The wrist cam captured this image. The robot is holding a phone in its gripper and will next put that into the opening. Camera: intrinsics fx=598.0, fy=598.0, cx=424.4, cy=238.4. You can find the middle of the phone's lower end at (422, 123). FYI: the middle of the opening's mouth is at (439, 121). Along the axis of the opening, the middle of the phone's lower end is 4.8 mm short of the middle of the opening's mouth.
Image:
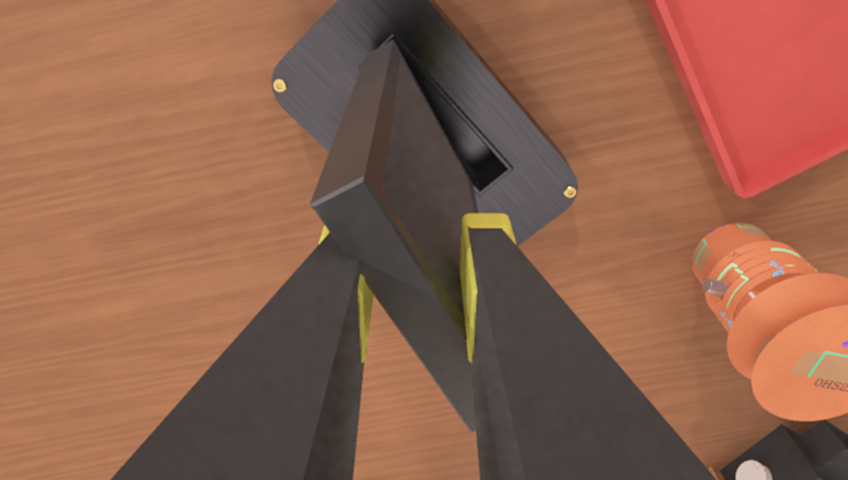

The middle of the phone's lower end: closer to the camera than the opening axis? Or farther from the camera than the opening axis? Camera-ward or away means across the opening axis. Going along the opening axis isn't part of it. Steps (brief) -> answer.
Tip at (422, 123), opening at (439, 121)
Gap along the axis ≈ 4.8 mm
Pushed straight in, it lands at (422, 119)
Its miss has a component of 3.0 px closer to the camera
Scale that way ≈ 2.83 px/mm
Offset = 3.0 / 2.83 = 1.1 mm
=> closer
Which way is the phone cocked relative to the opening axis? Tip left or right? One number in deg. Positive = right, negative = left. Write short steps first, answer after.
Tip at (422, 123)
50 mm back along its center line: (423, 182)
If it were straight, that would be at (423, 182)
The difference has a component of 0.0 px left
At about 3.8 px/mm, that's 0.0 / 3.8 = 0.0 mm
Its tail end leans asin(0.0 / 50) = 0° that way
=> 0
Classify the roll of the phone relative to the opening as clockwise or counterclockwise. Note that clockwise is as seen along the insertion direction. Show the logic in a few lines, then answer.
Across its tip, its midline runs from (411, 129) to (434, 117)
Matched to the opening, that would run from (412, 131) to (432, 114)
So it's rolled about 14° clockwise
=> clockwise
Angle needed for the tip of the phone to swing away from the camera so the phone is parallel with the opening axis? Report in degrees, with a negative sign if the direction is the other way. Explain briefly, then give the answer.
If it were straight, the phone would be seen about 18° from end-on
It's seen about 18° from end-on
Its tail end leans 18 - 18 = 0°
=> 0
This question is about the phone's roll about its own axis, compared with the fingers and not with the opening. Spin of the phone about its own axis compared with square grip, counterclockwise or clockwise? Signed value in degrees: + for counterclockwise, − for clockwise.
29
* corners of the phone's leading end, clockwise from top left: (368, 55), (392, 41), (471, 184), (448, 195)
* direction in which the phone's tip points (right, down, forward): [-0.01, -0.48, 0.88]
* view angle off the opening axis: 18°
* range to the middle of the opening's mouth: 21.0 cm
